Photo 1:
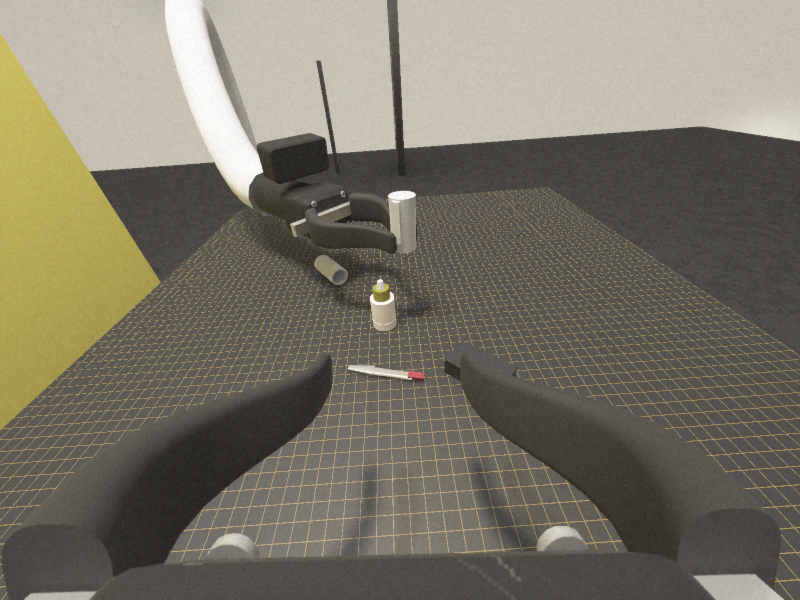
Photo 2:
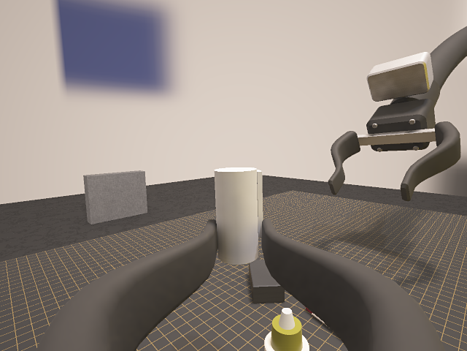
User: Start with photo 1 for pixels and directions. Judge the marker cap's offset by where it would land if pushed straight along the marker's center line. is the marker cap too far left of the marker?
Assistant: no

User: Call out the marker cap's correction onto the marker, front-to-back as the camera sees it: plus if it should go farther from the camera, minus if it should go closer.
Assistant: -9.8 mm
